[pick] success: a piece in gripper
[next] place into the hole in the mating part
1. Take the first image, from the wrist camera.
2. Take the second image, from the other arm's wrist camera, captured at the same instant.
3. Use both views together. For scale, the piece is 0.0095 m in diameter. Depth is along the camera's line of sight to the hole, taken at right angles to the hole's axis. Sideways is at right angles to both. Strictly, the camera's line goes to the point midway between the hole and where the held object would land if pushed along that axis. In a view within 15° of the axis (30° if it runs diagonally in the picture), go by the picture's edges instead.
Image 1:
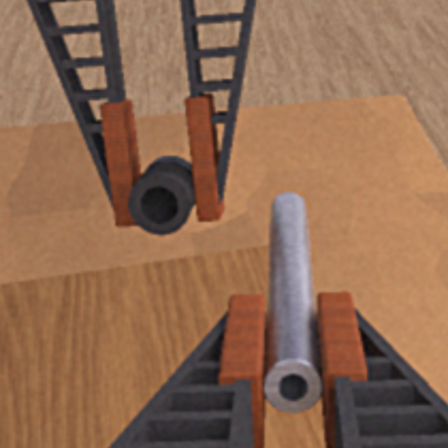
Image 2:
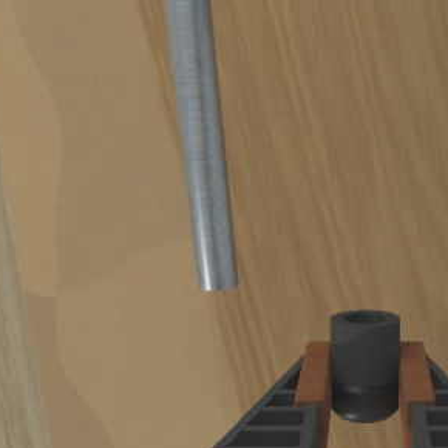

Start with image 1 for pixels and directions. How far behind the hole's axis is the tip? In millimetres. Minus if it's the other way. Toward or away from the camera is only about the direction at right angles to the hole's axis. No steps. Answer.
-13

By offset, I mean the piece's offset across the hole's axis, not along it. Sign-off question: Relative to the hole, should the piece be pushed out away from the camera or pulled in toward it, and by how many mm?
Out away from the camera, 13 mm

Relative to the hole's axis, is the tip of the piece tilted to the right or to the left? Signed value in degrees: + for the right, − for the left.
-2

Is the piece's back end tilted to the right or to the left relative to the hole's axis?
right
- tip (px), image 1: [288, 210]
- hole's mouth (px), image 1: [159, 205]
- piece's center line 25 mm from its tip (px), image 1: [289, 240]
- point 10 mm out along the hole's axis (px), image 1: [153, 216]
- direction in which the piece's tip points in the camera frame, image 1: [-0.01, -0.40, 0.92]
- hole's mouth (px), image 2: [365, 318]
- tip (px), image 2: [218, 286]
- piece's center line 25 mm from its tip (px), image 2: [206, 175]
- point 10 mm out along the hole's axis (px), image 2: [365, 276]
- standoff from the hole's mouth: 7 mm
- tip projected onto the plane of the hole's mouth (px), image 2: [220, 316]
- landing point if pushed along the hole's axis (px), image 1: [289, 202]

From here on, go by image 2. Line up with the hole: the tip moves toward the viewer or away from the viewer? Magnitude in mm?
toward, 5 mm

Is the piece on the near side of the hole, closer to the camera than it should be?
No
